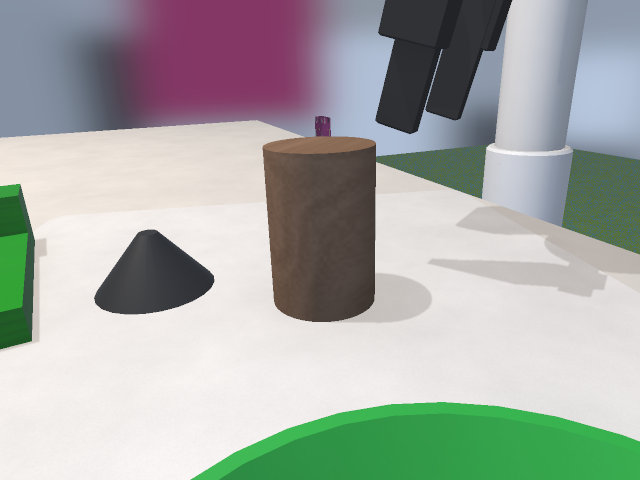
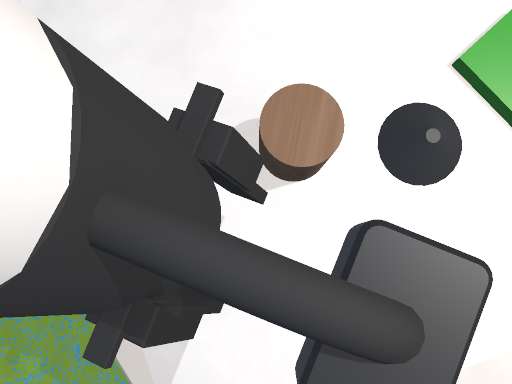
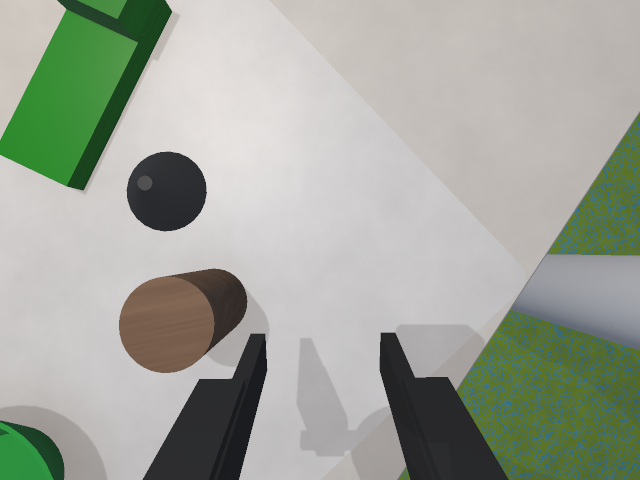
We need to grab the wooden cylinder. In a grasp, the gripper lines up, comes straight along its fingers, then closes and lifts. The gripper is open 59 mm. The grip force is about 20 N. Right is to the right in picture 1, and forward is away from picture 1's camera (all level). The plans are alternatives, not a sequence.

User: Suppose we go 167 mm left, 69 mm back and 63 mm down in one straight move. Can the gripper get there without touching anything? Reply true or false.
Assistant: false

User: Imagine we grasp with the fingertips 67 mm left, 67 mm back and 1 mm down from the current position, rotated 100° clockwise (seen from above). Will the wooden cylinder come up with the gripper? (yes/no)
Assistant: no

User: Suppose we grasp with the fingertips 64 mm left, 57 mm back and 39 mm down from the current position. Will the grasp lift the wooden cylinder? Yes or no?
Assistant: Yes

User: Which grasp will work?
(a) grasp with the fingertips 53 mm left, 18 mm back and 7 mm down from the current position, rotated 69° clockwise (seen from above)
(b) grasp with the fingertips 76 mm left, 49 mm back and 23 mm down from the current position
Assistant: (b)

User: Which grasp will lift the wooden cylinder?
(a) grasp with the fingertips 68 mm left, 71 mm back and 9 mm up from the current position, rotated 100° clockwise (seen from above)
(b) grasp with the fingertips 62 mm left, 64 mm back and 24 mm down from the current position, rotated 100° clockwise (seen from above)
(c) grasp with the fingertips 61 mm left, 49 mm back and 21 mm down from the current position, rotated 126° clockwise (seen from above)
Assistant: (b)

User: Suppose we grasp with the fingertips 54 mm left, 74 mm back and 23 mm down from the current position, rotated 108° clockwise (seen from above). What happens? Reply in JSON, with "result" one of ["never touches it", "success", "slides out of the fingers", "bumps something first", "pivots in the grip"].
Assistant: {"result": "bumps something first"}

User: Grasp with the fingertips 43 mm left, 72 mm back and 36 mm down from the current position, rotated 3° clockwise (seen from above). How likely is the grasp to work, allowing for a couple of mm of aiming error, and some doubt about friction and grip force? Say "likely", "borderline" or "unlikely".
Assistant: likely

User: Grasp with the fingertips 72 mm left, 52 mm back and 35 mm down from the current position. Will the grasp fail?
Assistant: No.

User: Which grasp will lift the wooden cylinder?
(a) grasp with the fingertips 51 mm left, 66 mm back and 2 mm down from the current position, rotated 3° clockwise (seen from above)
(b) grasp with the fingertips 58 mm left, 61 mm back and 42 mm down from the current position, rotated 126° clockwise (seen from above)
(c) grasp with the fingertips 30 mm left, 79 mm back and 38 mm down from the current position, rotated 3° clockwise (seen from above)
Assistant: (b)
